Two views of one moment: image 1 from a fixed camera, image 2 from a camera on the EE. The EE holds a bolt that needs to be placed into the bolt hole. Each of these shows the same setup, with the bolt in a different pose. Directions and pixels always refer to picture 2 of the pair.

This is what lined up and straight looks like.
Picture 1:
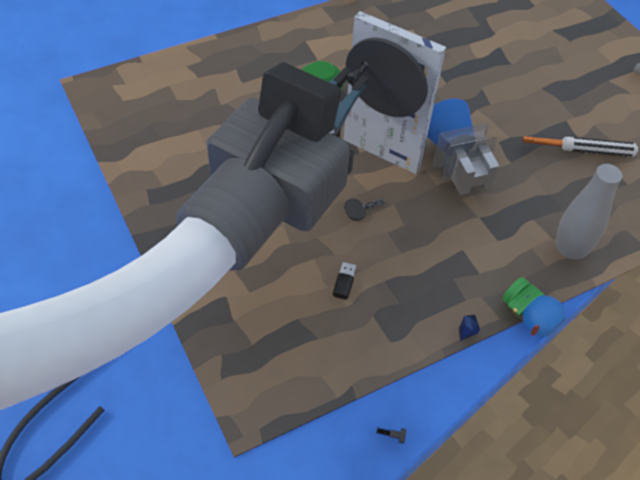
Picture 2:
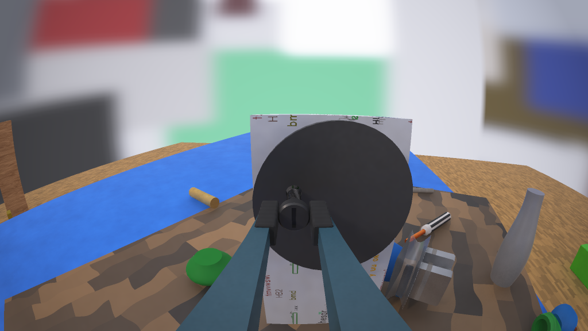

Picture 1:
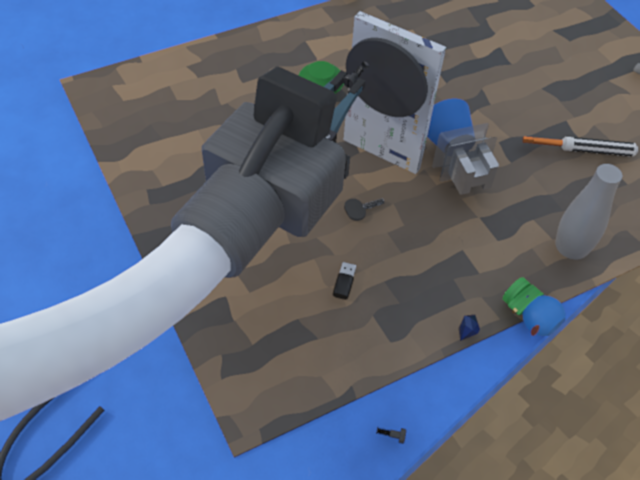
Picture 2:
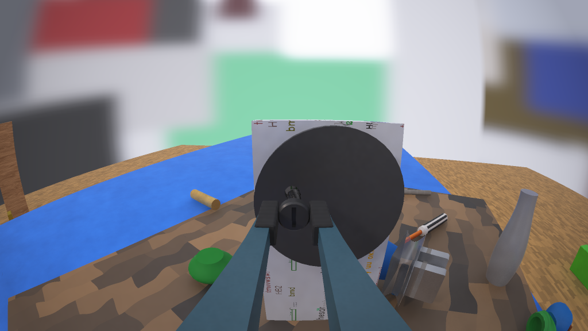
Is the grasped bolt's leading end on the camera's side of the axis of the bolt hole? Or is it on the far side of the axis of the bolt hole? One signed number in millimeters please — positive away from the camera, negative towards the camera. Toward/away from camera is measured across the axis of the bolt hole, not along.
-2.5
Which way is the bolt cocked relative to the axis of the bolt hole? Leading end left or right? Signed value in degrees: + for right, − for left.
0
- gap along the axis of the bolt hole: 8.6 mm

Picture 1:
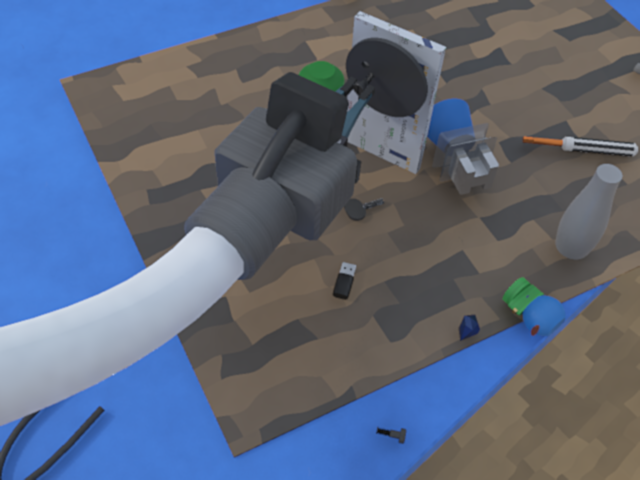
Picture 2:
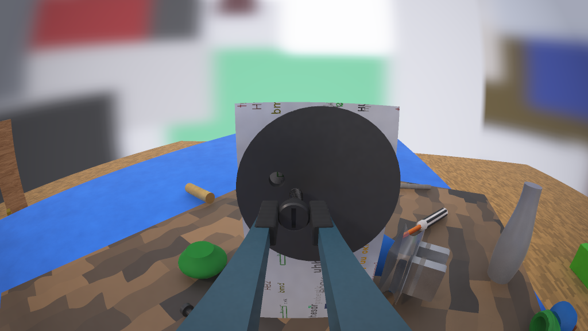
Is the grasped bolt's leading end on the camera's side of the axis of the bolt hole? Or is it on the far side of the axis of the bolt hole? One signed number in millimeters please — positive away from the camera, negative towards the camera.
5.0
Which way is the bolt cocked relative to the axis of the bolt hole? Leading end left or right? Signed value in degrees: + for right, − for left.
3
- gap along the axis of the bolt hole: 2.5 mm
